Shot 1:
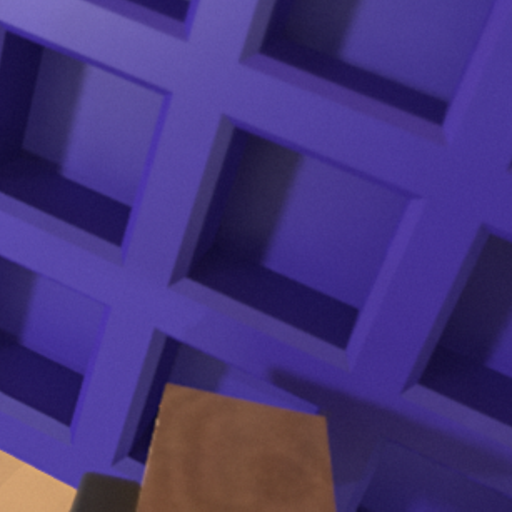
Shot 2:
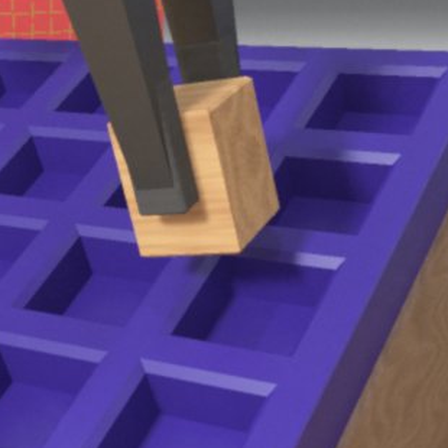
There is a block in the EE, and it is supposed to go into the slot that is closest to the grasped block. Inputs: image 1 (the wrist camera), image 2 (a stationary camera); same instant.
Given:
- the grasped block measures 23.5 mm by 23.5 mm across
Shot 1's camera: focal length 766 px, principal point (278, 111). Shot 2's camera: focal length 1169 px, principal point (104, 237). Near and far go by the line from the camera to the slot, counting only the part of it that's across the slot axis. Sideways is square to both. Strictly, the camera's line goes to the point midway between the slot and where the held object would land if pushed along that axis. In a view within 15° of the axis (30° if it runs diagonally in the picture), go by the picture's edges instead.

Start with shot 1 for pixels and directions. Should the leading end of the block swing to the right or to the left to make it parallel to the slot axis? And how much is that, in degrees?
14° right
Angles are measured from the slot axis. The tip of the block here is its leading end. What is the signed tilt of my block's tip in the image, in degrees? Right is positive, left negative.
-14°
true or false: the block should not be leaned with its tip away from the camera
true
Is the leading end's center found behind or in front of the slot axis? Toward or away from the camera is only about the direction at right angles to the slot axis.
in front
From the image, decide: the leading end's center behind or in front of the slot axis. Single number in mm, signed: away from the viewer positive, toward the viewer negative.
-9.3
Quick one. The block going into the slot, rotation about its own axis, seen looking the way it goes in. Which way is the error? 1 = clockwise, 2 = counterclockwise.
2
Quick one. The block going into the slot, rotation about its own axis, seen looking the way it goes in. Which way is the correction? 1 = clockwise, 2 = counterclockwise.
1
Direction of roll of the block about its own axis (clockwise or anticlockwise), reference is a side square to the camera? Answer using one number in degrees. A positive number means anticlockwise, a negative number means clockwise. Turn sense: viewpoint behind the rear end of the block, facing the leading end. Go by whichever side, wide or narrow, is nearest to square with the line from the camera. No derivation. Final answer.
-9
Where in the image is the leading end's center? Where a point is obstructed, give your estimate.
(228, 465)
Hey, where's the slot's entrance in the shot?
(214, 441)
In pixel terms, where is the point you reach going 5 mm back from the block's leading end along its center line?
(226, 489)
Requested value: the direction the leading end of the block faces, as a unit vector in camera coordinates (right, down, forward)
[-0.01, -0.23, 0.97]
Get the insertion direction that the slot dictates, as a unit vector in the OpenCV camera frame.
[0.27, -0.27, 0.92]
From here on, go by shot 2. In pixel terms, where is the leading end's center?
(211, 234)
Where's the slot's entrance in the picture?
(251, 295)
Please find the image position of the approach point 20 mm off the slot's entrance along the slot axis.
(234, 224)
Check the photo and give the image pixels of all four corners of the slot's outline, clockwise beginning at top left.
(220, 248), (334, 262), (287, 349), (168, 328)
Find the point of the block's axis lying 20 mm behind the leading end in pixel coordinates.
(191, 149)
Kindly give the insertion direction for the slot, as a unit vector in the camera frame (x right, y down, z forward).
[0.25, 0.78, 0.58]
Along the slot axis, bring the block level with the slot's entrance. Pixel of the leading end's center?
(222, 277)
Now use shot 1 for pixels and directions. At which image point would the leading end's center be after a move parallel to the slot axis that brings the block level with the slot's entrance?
(253, 412)
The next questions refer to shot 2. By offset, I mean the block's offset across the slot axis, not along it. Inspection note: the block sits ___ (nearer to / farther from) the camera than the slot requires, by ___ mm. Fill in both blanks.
Farther from, 8.4 mm
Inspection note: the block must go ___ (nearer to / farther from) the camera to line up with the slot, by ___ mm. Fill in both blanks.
Nearer to, 8.4 mm
